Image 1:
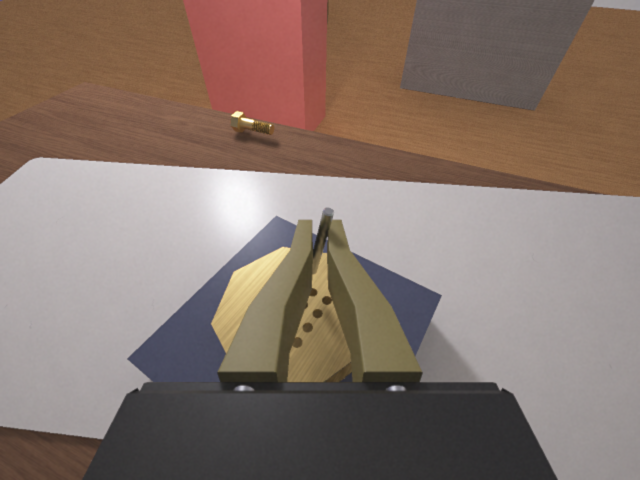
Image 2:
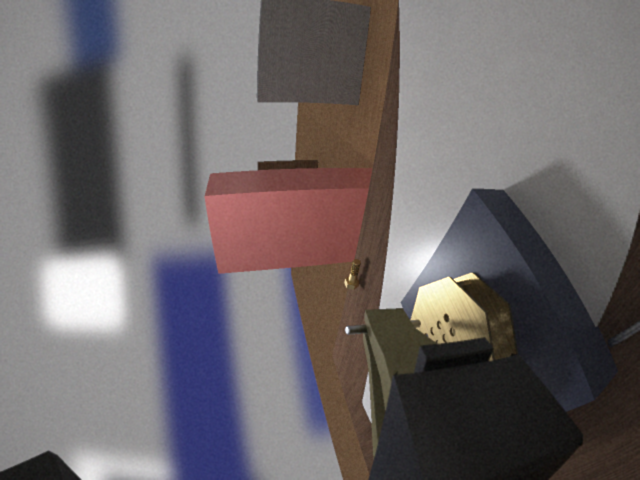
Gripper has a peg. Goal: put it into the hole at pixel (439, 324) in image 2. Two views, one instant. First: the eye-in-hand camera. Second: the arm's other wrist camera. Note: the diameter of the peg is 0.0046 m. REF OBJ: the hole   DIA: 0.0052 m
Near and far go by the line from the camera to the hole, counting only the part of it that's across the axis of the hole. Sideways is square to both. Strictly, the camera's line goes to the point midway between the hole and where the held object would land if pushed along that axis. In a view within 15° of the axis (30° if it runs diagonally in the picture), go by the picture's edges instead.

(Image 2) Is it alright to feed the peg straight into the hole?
Not yet. Tilt the peg's rear end 5° toward the bottom of the picture and 8° to the far side, pivoting on its tip. Shift the peg 3.8 mm toward the bottom of the picture and 4.9 mm to the near side. Then slide it straight in.
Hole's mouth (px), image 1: (312, 292)
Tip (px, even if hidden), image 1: (312, 271)
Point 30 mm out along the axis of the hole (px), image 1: (311, 257)
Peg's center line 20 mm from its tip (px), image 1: (318, 248)
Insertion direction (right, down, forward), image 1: [0.00, 0.65, 0.76]
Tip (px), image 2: (419, 323)
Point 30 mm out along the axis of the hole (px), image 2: (393, 336)
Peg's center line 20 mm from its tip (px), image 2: (390, 326)
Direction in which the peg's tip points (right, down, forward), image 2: [0.94, 0.06, 0.33]
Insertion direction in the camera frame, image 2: [0.97, -0.07, 0.23]
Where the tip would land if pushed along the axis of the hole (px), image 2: (433, 319)
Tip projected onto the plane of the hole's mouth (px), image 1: (312, 282)
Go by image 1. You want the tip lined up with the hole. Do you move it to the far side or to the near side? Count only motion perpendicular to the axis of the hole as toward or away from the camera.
Near side
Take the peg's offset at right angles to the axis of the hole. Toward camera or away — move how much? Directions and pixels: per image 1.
6.2 mm toward the camera.
